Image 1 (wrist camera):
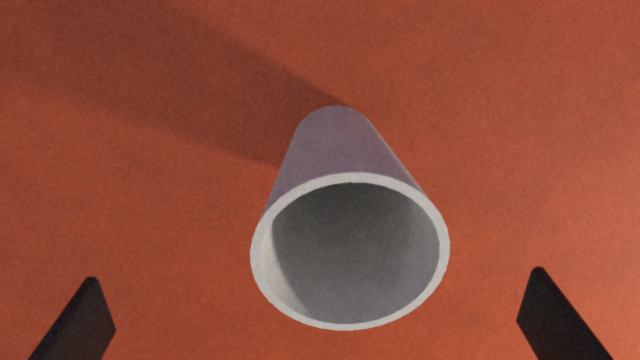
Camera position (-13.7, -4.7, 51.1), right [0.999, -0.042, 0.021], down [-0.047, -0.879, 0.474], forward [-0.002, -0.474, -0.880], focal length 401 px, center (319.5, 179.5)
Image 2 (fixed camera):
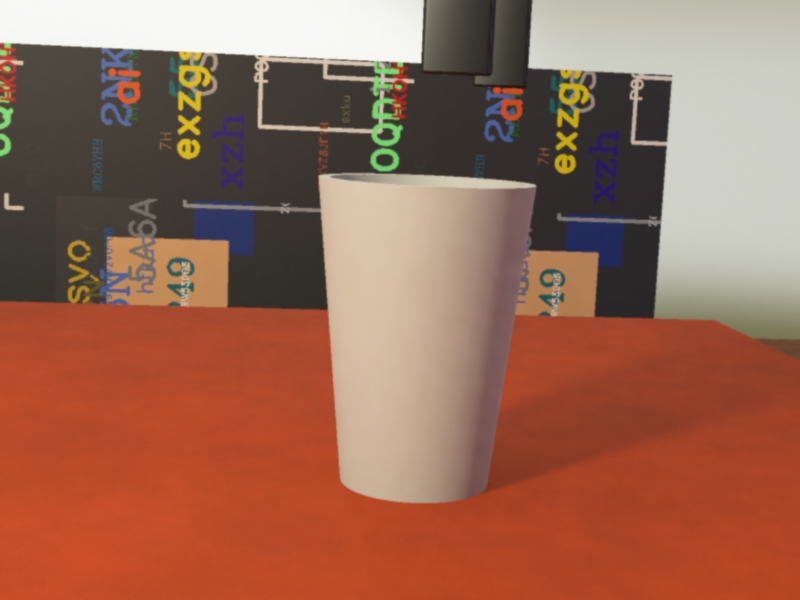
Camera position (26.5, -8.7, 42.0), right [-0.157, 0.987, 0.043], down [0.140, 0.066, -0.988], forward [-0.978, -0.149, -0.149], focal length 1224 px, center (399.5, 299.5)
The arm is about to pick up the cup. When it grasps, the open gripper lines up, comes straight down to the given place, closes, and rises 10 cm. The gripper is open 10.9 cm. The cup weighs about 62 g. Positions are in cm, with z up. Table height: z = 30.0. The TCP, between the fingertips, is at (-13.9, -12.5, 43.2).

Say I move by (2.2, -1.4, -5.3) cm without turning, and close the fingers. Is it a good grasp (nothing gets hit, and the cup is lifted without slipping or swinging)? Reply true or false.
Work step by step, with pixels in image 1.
Open fingertips: (235, 227) and (509, 222)
Their height above the table: 7.9 cm
Way in: clear.
The fingers overlap it by 2.1 cm from their tips.
Width at the pads: 6.9 cm
Once gripped, the pads press on it head-on.
Weight: about 62 g
Center of mass: (340, 188), 0.1 cm horizontally from the middle of where it's gripped
The pads can hold that.
Answer: true
